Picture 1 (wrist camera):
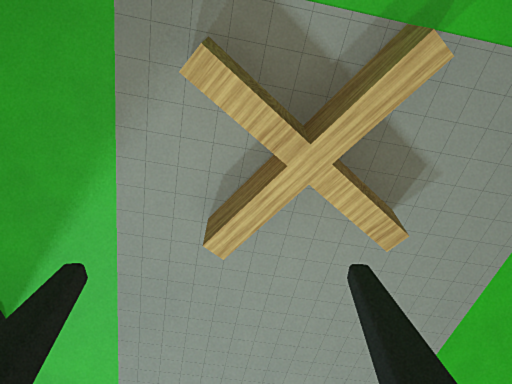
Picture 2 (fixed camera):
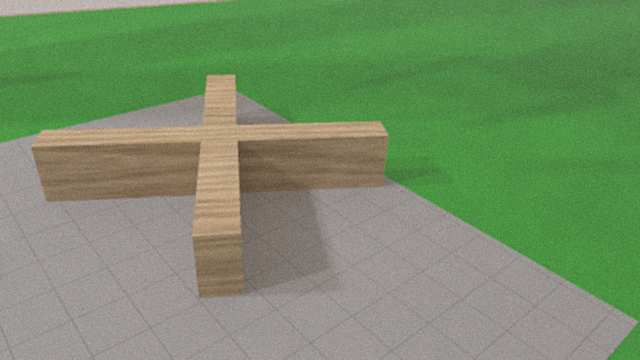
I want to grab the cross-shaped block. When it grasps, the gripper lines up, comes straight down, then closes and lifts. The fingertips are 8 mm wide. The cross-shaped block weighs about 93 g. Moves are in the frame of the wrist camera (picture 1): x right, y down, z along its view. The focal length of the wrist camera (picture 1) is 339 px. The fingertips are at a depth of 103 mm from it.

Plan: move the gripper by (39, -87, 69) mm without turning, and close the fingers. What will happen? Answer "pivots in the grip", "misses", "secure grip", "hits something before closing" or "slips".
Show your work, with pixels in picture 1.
Open fingertips: (231, 66) and (387, 67)
Their height above the table: 15 mm
Way in: a finger hits the cross-shaped block at (224, 64).
Answer: hits something before closing
